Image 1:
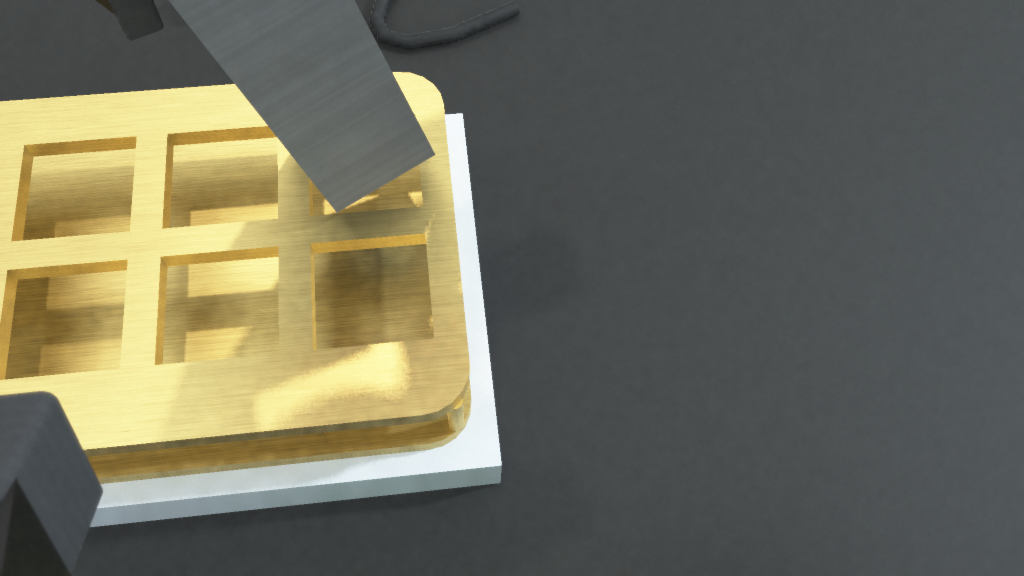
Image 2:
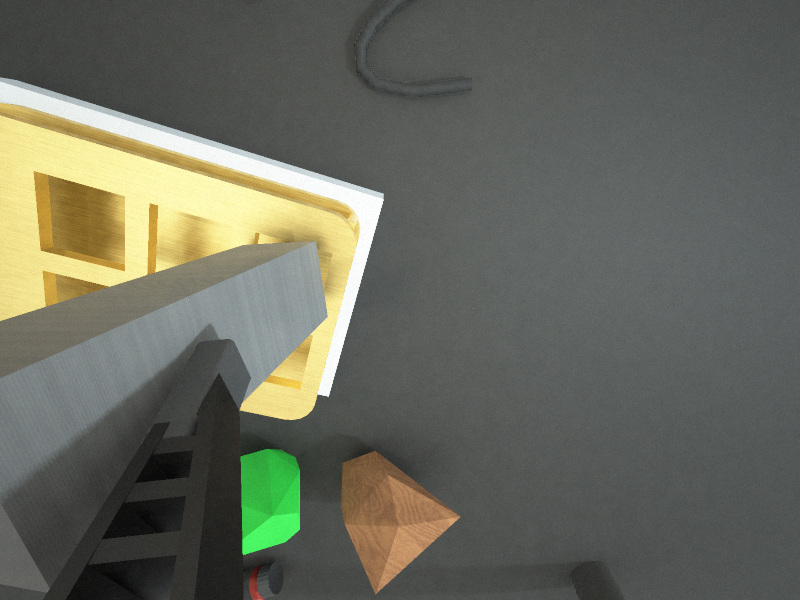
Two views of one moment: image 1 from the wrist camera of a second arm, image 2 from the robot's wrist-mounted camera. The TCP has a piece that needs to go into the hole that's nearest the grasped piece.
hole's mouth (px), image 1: (364, 163)
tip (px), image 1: (363, 144)
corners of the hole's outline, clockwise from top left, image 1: (307, 122), (415, 114), (423, 206), (309, 216)
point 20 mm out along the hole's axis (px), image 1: (356, 127)
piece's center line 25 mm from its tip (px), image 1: (333, 98)
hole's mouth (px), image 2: (287, 278)
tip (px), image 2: (286, 281)
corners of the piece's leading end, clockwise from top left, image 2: (243, 244), (315, 240), (327, 316), (259, 317)
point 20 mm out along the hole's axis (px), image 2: (276, 294)
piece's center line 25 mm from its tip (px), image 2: (255, 299)
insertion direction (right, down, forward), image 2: [-0.04, -0.40, 0.92]
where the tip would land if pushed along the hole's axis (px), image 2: (290, 275)
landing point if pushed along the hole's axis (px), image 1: (366, 158)
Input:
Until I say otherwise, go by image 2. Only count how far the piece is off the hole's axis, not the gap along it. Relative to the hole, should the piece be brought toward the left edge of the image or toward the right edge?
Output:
It should be brought toward the left edge.
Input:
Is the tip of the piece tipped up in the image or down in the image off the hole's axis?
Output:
down
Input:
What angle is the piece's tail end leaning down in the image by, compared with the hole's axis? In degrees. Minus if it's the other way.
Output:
-4
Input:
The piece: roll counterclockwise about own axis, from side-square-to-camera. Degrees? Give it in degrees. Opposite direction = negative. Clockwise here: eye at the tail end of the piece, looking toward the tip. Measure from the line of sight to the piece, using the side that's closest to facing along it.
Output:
-25
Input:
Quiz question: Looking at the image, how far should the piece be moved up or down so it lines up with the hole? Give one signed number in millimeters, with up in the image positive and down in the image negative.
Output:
-1.5 mm
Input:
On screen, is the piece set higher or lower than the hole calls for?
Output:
higher
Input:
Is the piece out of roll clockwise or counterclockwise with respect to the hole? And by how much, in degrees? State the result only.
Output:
22 degrees counterclockwise
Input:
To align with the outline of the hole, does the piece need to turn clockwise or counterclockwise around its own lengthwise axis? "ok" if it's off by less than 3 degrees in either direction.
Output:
clockwise
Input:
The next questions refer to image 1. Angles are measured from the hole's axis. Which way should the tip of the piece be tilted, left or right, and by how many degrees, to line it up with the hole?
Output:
Left, 13 degrees
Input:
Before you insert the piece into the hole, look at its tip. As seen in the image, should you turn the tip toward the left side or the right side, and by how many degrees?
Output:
The left side, 13 degrees
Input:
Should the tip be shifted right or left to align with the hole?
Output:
left
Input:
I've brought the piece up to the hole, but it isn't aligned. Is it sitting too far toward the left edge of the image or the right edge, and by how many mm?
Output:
The right edge, 1.1 mm
